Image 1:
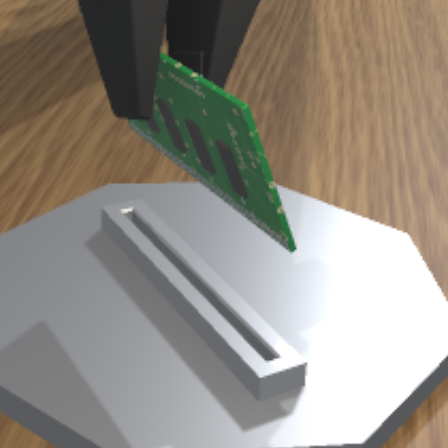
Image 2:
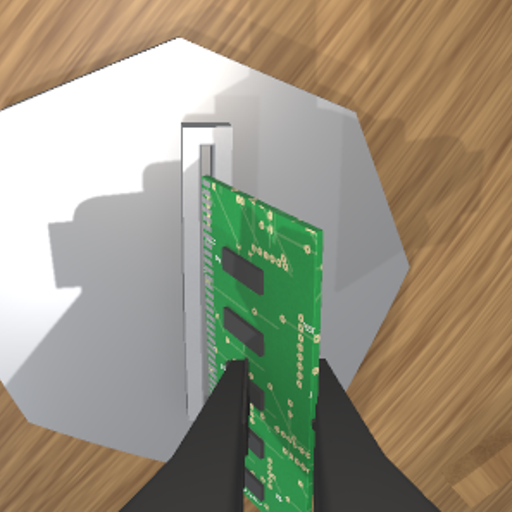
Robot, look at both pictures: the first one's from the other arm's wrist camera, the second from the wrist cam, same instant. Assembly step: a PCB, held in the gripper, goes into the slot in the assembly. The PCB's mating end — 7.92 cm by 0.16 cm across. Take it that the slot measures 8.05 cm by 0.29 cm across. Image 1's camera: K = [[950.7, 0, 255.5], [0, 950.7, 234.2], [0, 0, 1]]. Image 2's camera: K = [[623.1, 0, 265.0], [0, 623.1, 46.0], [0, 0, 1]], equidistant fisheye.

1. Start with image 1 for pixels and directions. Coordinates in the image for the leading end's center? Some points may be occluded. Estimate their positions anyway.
(204, 182)
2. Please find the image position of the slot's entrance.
(191, 275)
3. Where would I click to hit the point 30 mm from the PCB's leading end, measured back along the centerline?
(165, 83)
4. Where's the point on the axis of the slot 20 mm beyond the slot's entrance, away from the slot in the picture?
(193, 208)
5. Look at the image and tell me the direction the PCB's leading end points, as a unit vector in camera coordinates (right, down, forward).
[0.27, 0.73, 0.63]
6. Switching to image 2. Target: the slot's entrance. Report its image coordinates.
(207, 289)
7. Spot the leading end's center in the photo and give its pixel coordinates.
(209, 336)
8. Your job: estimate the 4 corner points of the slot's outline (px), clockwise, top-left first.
(201, 148), (213, 148), (214, 405), (204, 405)
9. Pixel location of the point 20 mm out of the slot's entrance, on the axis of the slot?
(217, 322)
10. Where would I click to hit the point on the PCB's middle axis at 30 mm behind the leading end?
(284, 399)
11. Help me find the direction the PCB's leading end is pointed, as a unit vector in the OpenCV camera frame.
[-0.55, -0.06, 0.83]
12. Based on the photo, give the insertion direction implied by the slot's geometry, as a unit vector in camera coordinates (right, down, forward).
[-0.20, -0.05, 0.98]
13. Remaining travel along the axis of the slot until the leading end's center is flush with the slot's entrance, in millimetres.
27.0 mm
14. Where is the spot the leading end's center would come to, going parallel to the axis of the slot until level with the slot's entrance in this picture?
(197, 288)
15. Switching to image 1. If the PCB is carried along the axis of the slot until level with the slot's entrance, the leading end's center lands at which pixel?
(201, 273)
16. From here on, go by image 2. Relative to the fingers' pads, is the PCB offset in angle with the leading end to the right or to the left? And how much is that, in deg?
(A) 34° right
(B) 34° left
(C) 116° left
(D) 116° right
B
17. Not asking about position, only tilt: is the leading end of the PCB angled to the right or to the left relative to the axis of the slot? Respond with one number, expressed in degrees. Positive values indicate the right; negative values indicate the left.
-21
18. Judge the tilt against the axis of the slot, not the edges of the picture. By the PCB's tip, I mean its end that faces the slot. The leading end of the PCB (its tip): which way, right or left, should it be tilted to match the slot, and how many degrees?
Right, 21°
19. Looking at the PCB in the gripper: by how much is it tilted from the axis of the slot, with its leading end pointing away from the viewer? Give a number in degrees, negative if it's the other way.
-5
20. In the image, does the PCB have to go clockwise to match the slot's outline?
Yes.
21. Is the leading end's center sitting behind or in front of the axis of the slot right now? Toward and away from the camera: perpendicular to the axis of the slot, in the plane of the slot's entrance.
in front
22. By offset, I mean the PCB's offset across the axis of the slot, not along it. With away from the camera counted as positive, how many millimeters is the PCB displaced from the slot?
-0.9 mm
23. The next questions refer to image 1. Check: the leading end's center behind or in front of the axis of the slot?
behind
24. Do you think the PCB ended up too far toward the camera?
No
